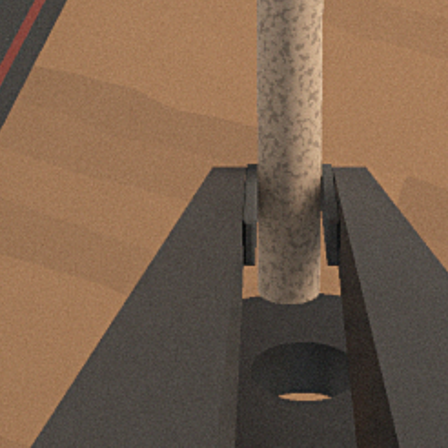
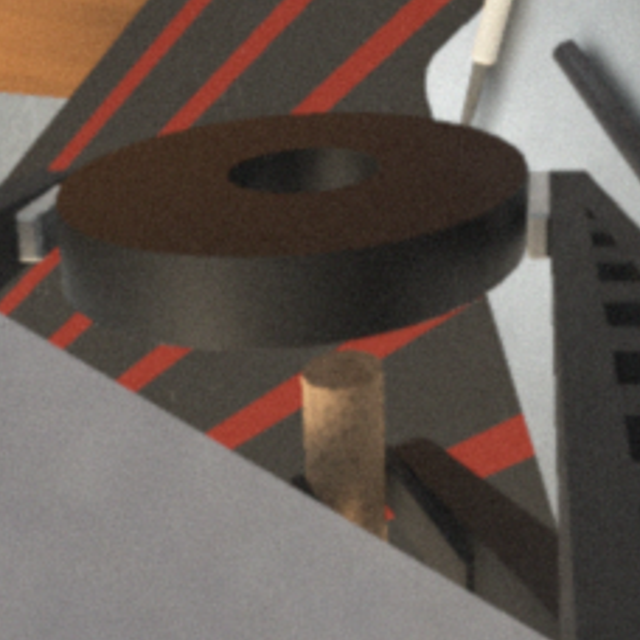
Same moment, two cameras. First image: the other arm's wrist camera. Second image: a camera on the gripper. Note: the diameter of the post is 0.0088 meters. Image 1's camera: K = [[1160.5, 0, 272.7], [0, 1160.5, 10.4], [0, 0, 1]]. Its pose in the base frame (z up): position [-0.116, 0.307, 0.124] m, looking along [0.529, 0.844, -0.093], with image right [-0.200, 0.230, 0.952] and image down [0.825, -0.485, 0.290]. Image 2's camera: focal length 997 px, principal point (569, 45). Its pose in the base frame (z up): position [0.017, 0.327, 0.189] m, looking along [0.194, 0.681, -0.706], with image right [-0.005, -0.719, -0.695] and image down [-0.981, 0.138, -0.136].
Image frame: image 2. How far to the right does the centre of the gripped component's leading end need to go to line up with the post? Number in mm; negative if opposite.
3.2
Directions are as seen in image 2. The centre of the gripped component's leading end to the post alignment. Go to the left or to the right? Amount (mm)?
3.2 mm right
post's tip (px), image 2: (342, 369)
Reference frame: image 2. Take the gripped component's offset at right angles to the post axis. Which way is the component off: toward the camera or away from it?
Away from the camera, 1.7 mm.
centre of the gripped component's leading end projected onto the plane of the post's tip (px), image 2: (313, 364)
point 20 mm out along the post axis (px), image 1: (288, 414)
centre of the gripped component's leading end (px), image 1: (304, 370)
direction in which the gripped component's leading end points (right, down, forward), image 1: [0.00, -0.97, -0.24]
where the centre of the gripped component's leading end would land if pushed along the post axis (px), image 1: (305, 280)
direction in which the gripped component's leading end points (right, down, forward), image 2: [-0.01, 0.98, 0.19]
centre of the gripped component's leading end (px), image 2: (308, 244)
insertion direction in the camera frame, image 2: [-0.01, 0.98, 0.19]
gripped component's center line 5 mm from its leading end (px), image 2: (306, 201)
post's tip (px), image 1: (288, 289)
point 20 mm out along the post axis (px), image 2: (336, 199)
